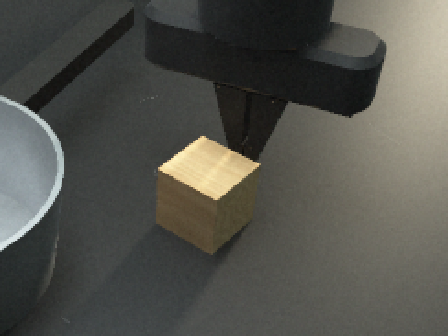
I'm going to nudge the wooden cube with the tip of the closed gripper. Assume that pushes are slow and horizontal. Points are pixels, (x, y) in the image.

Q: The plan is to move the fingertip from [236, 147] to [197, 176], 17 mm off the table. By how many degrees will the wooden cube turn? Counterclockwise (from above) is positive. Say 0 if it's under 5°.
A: 18
